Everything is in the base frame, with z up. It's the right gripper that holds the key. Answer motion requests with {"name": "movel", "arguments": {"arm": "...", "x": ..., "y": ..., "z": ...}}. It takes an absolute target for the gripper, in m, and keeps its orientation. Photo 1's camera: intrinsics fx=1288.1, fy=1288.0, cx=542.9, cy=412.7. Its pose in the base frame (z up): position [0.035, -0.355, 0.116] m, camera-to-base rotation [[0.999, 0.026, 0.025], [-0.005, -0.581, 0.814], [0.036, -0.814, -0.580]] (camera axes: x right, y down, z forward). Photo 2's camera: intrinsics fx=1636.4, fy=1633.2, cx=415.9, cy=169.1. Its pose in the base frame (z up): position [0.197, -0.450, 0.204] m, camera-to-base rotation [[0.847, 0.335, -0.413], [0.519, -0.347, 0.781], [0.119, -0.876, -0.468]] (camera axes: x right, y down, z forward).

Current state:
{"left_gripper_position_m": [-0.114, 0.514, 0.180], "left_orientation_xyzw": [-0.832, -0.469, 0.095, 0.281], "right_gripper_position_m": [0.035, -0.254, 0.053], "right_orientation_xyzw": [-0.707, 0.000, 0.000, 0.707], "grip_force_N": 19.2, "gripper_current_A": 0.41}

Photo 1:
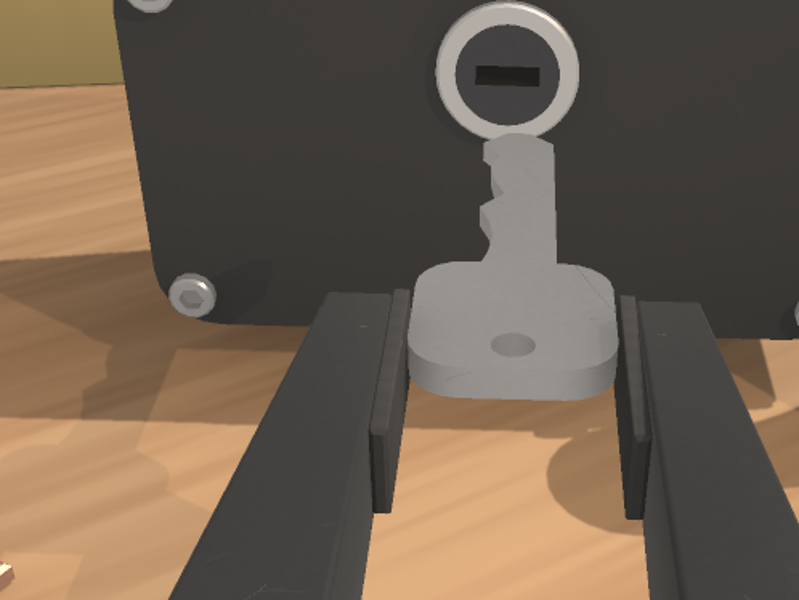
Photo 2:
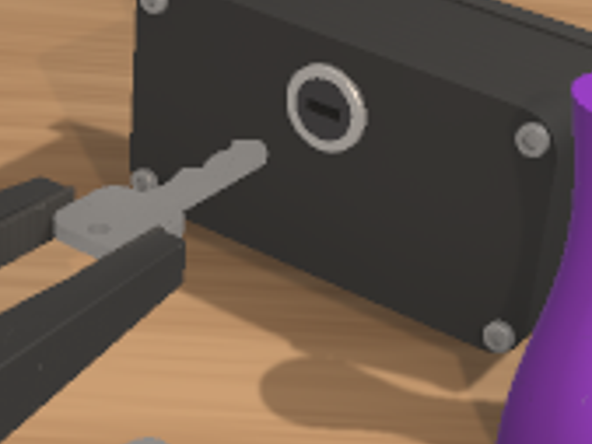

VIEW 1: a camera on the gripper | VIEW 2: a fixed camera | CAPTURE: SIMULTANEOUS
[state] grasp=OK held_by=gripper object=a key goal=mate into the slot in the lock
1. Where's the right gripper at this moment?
[0.035, -0.254, 0.053]

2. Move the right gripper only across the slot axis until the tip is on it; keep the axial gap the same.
{"name": "movel", "arguments": {"arm": "right", "x": 0.033, "y": -0.254, "z": 0.051}}

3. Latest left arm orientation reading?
[-0.832, -0.469, 0.095, 0.281]
